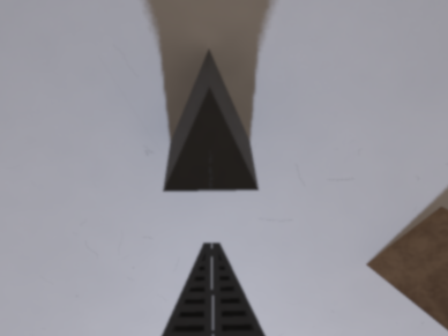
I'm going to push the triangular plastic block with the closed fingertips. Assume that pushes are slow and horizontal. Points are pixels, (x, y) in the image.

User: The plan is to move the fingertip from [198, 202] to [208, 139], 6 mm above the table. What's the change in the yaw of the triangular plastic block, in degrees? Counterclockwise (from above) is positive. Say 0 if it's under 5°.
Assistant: 0
